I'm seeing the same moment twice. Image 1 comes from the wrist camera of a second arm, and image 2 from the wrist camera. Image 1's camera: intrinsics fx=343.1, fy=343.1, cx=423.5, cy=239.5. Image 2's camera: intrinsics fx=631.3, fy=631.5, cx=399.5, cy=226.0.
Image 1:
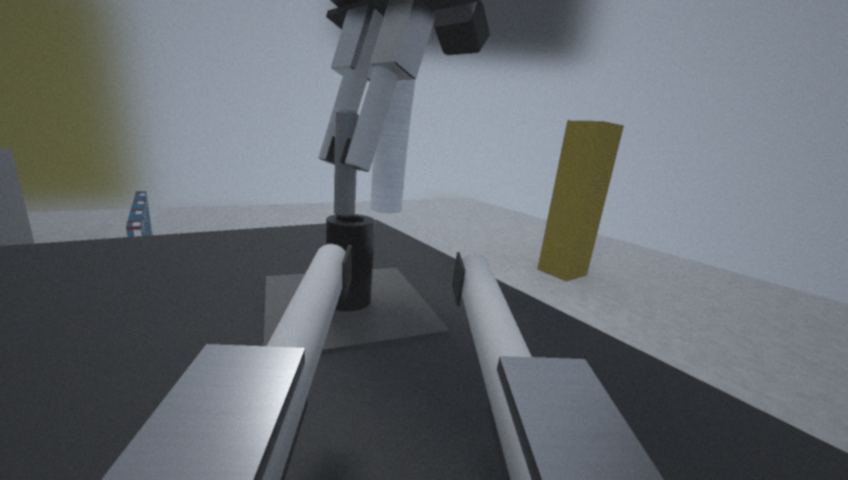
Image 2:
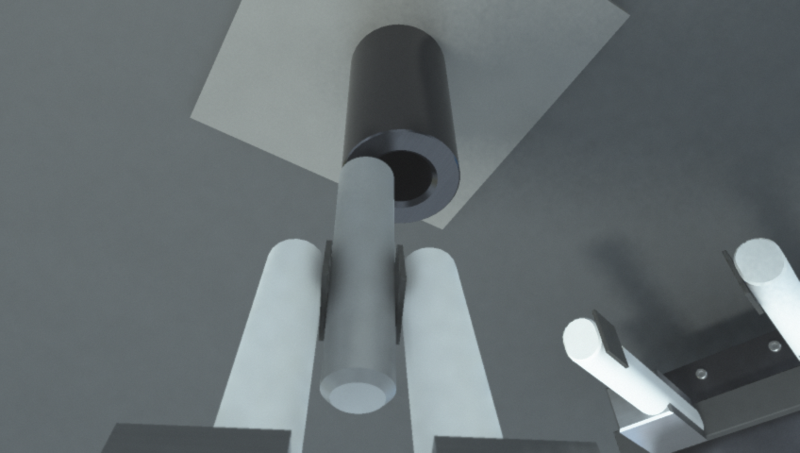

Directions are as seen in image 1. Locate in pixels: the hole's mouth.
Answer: (351, 218)
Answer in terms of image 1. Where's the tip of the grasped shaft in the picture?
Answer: (344, 215)
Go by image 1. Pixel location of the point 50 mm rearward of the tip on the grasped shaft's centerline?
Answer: (346, 143)
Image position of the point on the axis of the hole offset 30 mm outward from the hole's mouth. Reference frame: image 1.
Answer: (352, 175)
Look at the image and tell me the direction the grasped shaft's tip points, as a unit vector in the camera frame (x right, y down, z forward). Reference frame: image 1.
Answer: [-0.09, 0.95, 0.29]
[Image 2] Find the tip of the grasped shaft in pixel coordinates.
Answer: (366, 174)
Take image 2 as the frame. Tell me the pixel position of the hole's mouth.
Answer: (400, 180)
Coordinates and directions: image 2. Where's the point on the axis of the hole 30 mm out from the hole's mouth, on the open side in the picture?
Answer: (402, 256)
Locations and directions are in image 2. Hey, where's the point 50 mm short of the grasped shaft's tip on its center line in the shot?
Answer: (361, 314)
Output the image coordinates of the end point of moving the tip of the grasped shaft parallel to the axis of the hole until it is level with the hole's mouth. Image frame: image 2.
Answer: (366, 174)
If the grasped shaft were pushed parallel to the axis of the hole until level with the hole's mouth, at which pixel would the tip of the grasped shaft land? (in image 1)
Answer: (344, 215)
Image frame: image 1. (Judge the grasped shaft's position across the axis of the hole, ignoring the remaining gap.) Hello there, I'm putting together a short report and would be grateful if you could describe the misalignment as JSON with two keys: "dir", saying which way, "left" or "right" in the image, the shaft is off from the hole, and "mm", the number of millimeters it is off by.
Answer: {"dir": "left", "mm": 4.7}
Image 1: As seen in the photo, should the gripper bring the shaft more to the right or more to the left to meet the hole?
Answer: It should bring it more to the right.
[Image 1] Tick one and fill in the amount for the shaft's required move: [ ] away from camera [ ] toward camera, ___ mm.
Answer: Toward camera, 8.6 mm
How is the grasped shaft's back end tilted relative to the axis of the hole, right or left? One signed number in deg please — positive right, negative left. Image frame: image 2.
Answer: 0
